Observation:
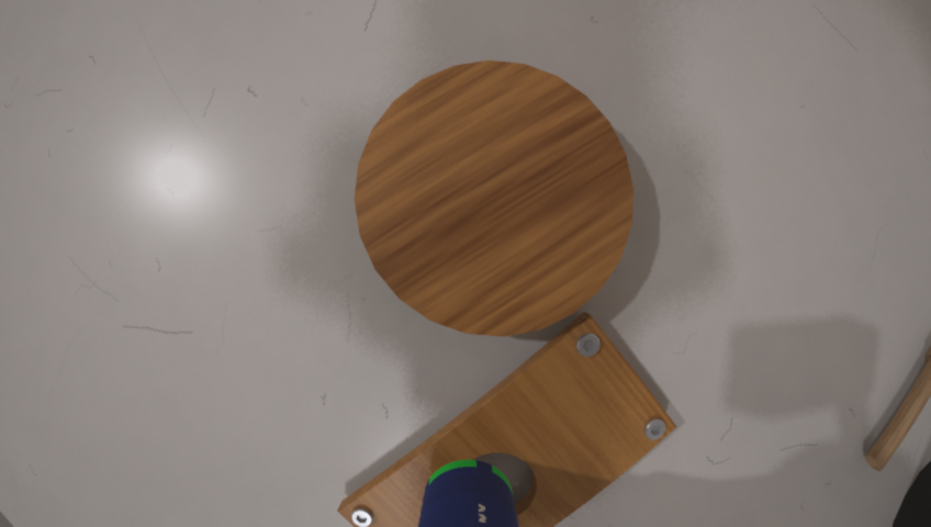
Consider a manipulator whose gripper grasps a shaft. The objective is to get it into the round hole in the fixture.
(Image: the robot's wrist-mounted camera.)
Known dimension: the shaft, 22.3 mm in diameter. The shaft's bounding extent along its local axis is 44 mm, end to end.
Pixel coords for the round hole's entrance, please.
(495, 488)
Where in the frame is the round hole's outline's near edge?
(493, 452)
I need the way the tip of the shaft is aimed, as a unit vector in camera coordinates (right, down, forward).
[0.00, 0.00, 1.00]
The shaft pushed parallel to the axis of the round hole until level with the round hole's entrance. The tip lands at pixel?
(468, 483)
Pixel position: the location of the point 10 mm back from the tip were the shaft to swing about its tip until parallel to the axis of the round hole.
(468, 518)
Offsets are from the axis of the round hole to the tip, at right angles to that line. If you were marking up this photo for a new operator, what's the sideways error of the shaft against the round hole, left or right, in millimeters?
Left, 7.3 mm
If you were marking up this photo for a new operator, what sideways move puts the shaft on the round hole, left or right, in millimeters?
Right, 7.3 mm
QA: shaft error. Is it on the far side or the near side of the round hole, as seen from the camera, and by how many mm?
Near side, 2.4 mm
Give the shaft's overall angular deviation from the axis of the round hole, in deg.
0°
